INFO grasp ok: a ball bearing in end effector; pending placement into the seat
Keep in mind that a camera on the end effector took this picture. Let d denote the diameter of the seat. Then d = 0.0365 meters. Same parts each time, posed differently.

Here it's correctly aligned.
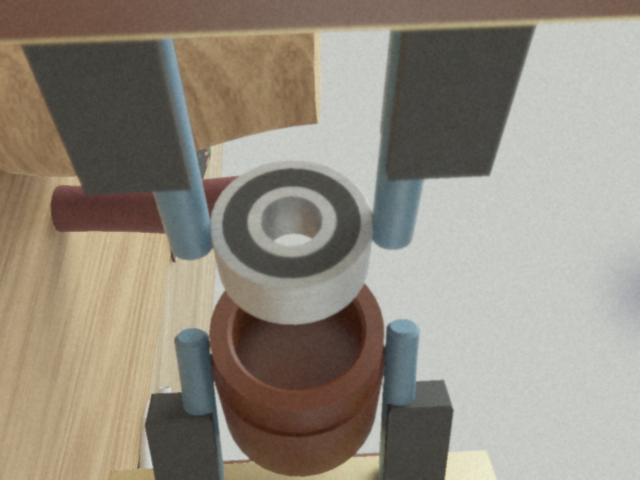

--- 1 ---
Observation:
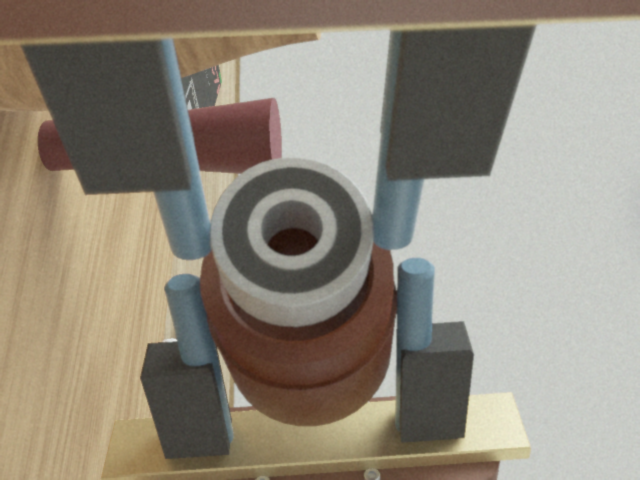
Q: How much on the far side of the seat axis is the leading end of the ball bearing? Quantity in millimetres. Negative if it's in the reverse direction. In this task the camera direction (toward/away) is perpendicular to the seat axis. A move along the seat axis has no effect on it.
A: 0
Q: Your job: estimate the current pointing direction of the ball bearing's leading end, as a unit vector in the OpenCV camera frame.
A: [-0.01, 0.41, 0.91]
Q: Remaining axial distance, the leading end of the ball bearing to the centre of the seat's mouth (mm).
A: 10 mm

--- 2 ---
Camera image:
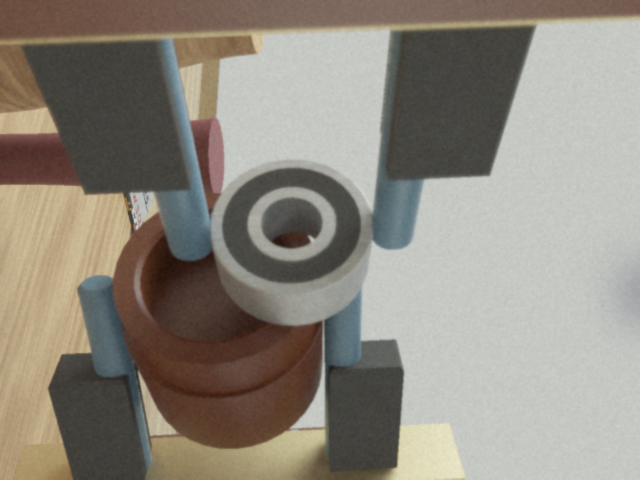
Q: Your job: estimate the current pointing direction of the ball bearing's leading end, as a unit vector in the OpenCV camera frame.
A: [-0.01, 0.53, 0.85]
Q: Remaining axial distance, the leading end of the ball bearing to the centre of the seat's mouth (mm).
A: 3 mm

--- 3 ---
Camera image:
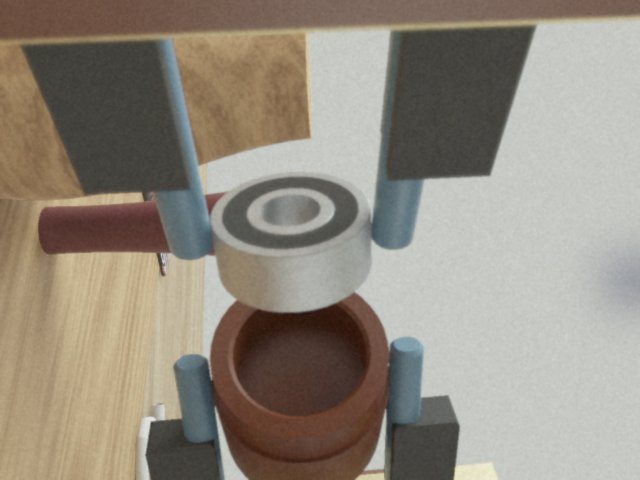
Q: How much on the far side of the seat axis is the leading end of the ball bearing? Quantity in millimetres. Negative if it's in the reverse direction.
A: 5
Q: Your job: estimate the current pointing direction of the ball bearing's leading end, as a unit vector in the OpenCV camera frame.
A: [0.05, 0.82, 0.56]
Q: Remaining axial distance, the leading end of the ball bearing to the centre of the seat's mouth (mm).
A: 35 mm

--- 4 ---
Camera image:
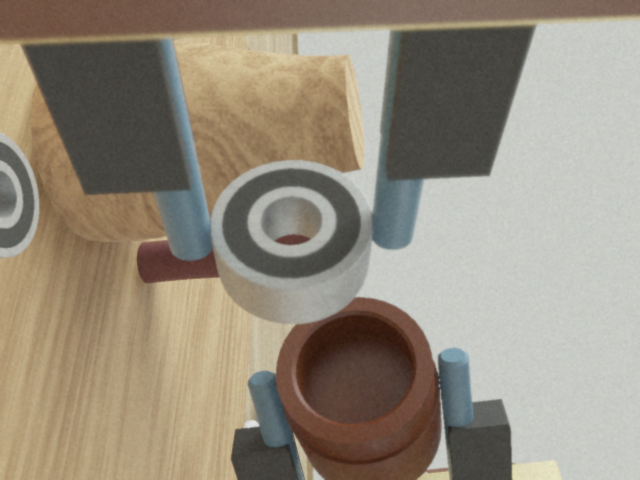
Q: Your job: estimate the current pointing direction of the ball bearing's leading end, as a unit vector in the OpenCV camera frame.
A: [0.00, 0.59, 0.81]
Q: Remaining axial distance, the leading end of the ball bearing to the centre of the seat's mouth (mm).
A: 61 mm

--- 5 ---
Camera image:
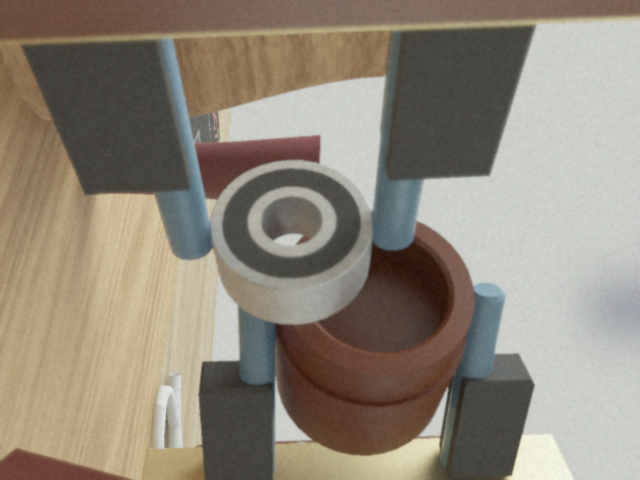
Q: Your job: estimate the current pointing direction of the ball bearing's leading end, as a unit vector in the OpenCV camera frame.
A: [0.00, 0.59, 0.81]
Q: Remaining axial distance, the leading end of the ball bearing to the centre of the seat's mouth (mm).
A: 11 mm

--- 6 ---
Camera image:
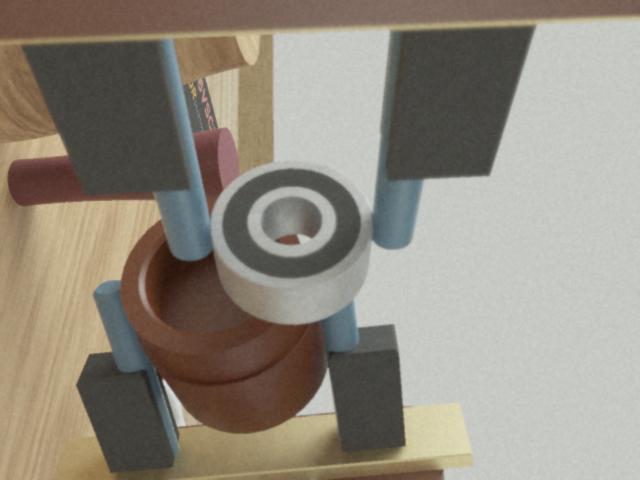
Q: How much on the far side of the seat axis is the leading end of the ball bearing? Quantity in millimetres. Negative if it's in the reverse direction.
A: -14
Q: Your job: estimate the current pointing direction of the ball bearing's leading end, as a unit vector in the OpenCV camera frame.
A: [0.00, 0.59, 0.81]
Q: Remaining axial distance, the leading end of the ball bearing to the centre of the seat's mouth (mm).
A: 13 mm

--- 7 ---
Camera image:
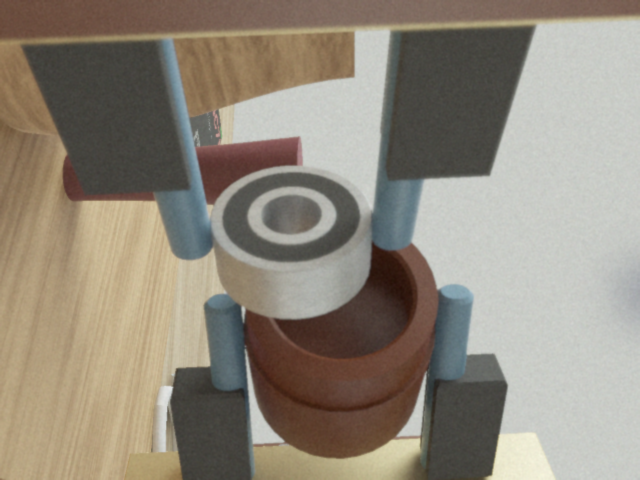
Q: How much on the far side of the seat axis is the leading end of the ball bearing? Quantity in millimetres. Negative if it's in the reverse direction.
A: 0
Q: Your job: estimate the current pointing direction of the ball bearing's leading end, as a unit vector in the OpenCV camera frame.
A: [0.01, 0.73, 0.68]
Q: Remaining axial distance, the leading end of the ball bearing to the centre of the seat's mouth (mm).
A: 13 mm
